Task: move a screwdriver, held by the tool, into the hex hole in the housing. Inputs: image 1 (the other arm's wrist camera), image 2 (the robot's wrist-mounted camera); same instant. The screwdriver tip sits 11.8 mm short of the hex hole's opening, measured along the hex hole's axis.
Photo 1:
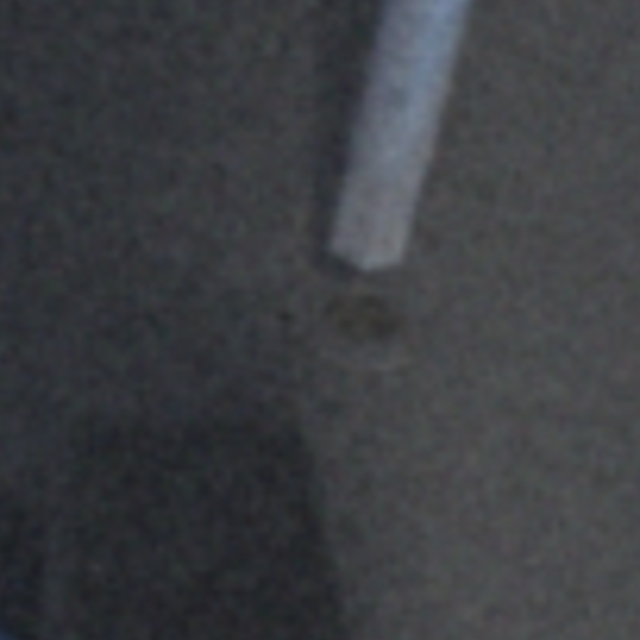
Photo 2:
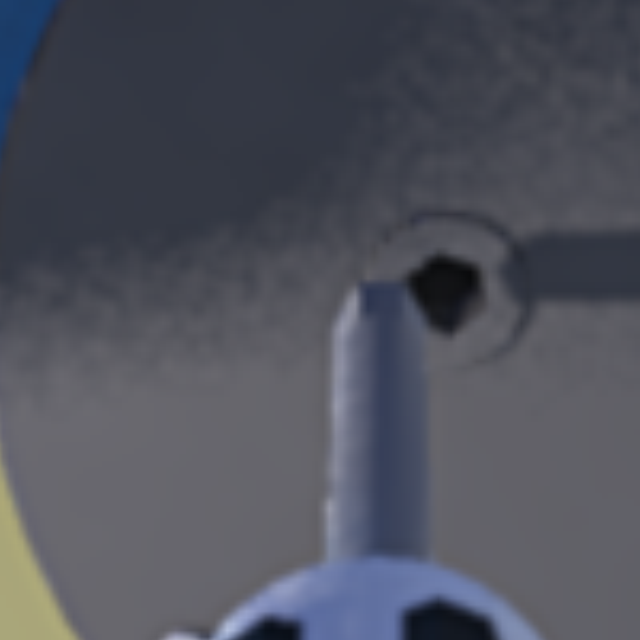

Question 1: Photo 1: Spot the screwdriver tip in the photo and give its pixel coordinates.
[365, 247]

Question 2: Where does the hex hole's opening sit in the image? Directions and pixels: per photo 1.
[362, 314]

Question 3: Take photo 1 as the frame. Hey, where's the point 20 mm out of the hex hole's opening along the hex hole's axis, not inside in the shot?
[405, 136]

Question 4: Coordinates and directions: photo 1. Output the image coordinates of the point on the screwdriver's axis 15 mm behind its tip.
[399, 109]

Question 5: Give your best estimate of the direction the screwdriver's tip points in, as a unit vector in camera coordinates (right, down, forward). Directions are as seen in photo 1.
[-0.09, 0.79, 0.60]

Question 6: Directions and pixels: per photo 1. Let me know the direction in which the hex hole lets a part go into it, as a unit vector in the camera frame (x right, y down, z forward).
[-0.09, 0.80, 0.60]

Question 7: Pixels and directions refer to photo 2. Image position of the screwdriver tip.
[381, 317]

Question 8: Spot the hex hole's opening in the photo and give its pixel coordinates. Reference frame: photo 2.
[446, 294]

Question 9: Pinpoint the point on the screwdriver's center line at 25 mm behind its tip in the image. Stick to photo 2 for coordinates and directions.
[380, 421]

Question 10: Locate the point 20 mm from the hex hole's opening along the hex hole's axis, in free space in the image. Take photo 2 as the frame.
[453, 368]

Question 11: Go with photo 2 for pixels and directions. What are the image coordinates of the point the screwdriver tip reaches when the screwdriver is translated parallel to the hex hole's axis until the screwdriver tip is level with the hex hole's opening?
[380, 275]

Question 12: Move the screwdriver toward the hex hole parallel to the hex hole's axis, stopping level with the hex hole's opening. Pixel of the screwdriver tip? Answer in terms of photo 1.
[339, 351]

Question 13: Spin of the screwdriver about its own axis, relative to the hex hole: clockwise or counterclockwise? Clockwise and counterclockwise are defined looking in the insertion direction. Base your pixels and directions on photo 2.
Counterclockwise

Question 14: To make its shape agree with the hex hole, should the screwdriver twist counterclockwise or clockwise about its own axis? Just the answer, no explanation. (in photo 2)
Clockwise

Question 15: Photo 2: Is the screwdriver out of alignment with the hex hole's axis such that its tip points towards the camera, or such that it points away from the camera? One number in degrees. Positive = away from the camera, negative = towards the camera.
0

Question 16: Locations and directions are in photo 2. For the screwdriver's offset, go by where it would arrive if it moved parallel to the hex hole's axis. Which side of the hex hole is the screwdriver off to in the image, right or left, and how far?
Left, 5 mm

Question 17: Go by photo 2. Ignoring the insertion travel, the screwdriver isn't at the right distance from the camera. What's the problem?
It's too close to the camera.

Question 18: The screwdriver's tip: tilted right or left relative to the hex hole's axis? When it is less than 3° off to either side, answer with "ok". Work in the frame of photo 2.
ok

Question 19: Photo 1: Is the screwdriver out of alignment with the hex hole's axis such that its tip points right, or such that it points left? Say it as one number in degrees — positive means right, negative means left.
0
